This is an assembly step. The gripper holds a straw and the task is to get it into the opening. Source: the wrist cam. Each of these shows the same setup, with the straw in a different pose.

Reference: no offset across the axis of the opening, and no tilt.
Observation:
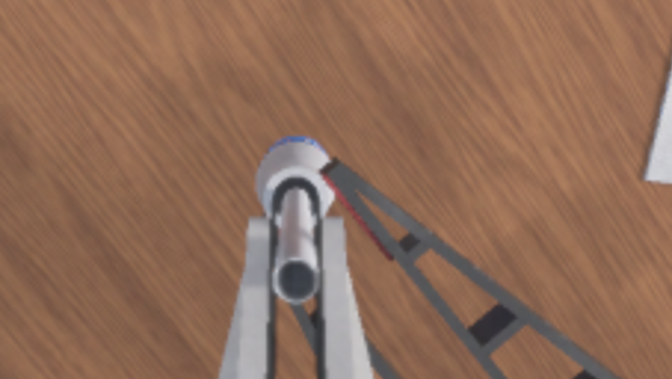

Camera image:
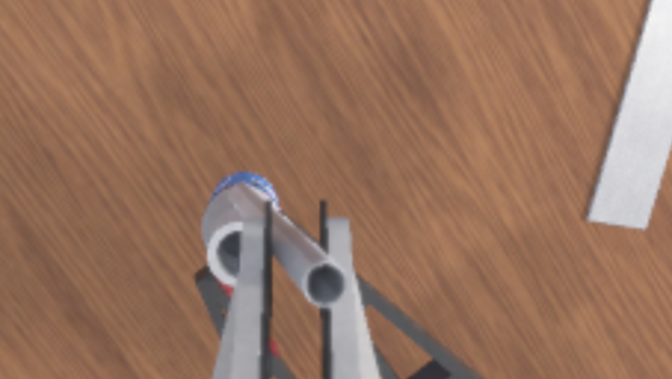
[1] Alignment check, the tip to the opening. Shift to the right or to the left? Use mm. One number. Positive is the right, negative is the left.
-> -1
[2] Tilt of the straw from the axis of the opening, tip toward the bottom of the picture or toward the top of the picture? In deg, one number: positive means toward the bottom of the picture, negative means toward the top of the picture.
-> -1
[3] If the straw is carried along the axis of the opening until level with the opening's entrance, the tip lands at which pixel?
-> (241, 192)

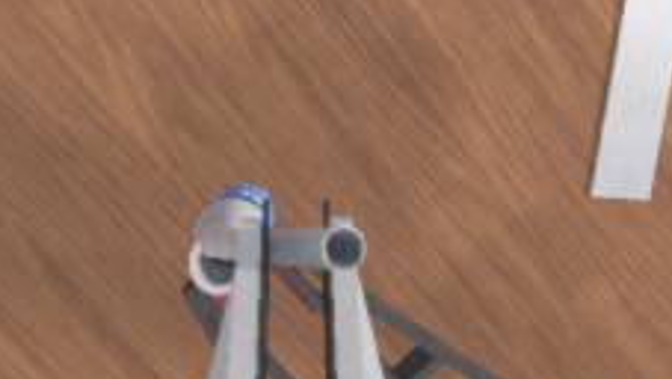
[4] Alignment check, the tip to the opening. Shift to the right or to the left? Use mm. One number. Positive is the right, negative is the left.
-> 0
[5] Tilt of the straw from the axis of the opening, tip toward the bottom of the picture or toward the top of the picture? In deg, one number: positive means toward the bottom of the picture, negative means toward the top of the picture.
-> 7
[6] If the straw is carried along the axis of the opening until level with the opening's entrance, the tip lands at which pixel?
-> (220, 230)

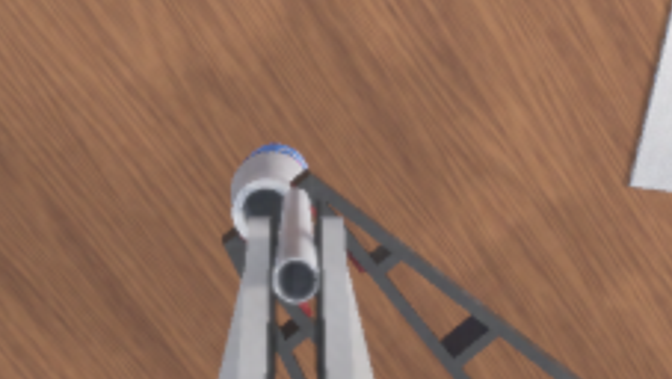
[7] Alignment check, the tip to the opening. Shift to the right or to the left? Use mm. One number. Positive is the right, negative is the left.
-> -7
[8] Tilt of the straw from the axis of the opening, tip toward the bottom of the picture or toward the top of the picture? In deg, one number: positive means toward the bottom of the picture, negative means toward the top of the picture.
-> 0
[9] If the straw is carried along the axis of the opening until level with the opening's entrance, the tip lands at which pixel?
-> (296, 200)

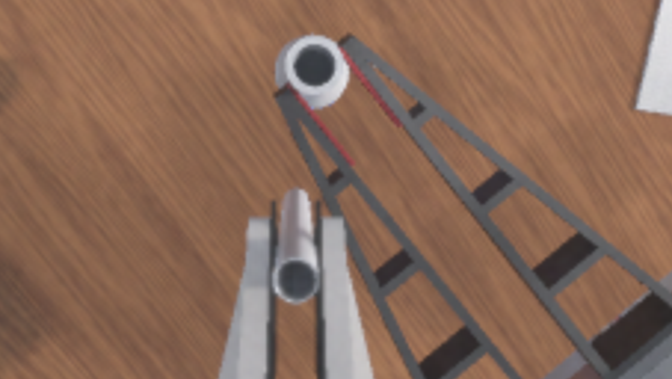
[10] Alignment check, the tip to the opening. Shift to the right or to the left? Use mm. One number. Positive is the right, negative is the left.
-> 5
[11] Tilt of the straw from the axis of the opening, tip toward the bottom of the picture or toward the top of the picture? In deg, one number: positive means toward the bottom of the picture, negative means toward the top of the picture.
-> 0
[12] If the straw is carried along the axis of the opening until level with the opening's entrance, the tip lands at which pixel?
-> (295, 190)

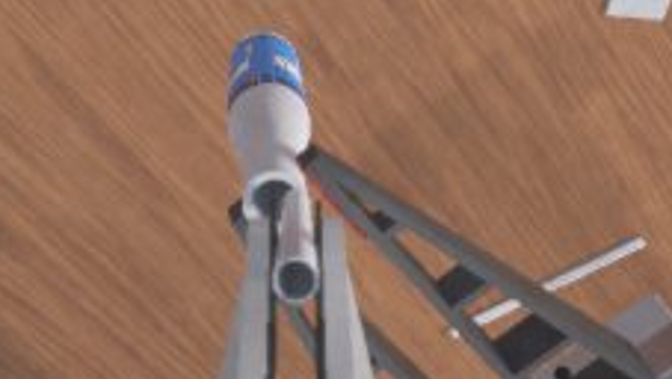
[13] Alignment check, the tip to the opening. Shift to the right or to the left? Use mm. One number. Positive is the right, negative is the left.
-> -5
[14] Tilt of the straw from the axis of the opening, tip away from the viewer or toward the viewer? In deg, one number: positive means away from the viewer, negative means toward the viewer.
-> 18
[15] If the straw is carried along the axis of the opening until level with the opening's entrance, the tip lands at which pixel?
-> (295, 199)

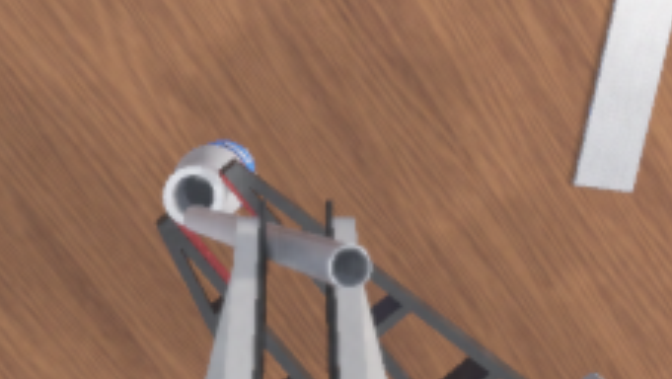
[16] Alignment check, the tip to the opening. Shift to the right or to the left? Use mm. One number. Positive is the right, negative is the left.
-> -3
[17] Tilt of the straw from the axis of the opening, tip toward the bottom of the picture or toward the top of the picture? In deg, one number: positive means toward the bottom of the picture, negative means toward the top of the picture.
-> 2
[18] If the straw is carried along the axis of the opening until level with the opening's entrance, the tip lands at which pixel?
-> (206, 206)
